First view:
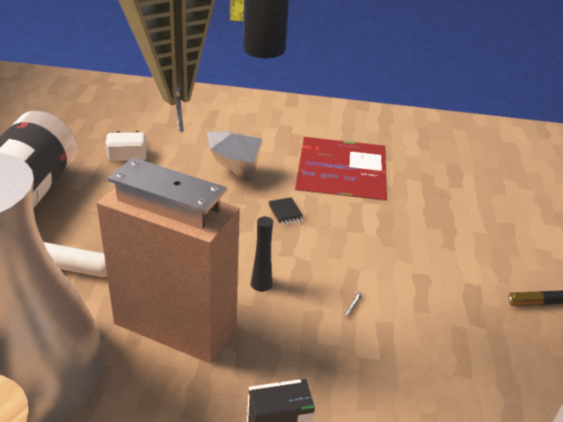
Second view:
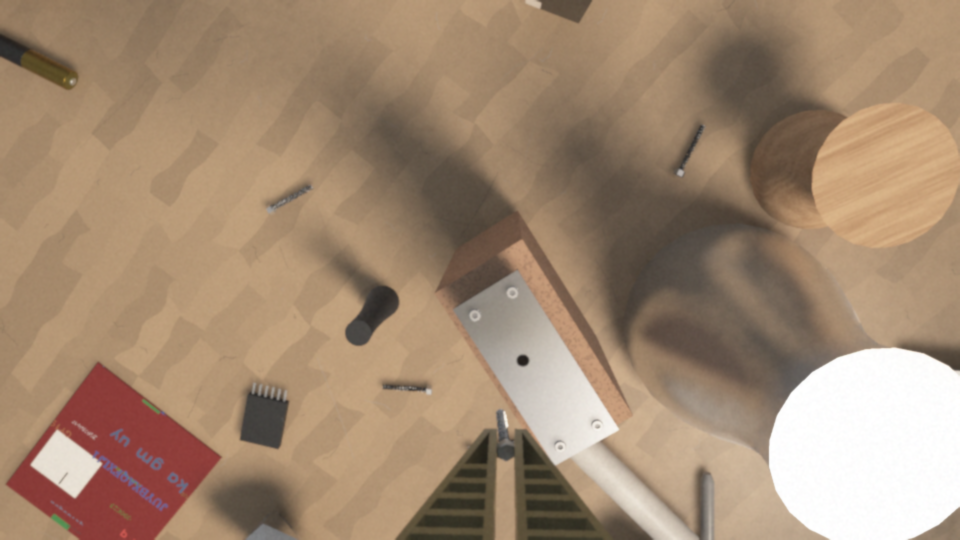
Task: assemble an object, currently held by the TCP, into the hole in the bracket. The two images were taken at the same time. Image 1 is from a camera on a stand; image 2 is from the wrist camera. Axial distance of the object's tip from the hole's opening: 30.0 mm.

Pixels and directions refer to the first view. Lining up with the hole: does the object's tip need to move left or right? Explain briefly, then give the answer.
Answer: Tip at (181, 131), hole at (177, 183)
Gap along the axis ≈ 30.0 mm
Pushed straight in, it lands at (183, 174)
Its miss has a component of 6.3 px right
Scale that way ≈ 1.68 px/mm
Offset = 6.3 / 1.68 = 3.8 mm
=> Left
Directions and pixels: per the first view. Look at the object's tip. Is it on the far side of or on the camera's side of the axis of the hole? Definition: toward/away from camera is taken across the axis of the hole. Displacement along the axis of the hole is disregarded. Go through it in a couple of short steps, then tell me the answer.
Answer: The first view: tip at (181, 131), hole at (177, 183)
The second view: tip at (500, 413), hole at (522, 360)
Let g be the gap along the axis, d the offset away from the first view's camera, and s the offset to the right in the first view
s ≈ 3.7 mm
In the first view it looks 30.0 mm out along the axis: 0.82 g + 0.57 d = 30.0
In the second view it looks 15.3 mm out along the axis: 0.31 g + 0.83 d - 0.47 s = 15.3
Solving: g = 30.1 mm, d = 9.3 mm
=> Far side
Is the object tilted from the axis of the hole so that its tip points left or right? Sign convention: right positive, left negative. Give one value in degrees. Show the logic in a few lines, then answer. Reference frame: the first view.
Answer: Tip at (181, 131)
20 mm back along its center line: (178, 100)
If it were straight, that would be at (180, 99)
The difference has a component of 2.0 px left
At about 1.81 px/mm, that's 2.0 / 1.81 = 1.1 mm
Its tail end leans asin(1.1 / 20) = 3° that way, so its tip points right
=> +3
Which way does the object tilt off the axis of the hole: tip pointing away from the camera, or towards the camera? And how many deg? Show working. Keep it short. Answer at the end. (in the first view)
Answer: Tip at (181, 131)
20 mm back along its center line: (178, 100)
If it were straight, that would be at (180, 99)
The difference has a component of 0.5 px towards the camera
At about 0.85 px/mm, that's 0.5 / 0.85 = 0.6 mm
Its tail end leans asin(0.6 / 20) = 2° that way, so its tip points away from the camera
=> Away, 2°
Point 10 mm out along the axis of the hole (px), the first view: (176, 169)
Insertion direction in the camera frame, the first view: [-0.05, 0.79, 0.61]
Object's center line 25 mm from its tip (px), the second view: (505, 449)
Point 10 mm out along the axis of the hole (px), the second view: (523, 370)
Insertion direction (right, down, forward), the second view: [0.05, -0.18, 0.98]
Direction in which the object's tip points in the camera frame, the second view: [-0.02, -0.18, 0.98]
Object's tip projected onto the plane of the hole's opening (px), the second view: (501, 379)
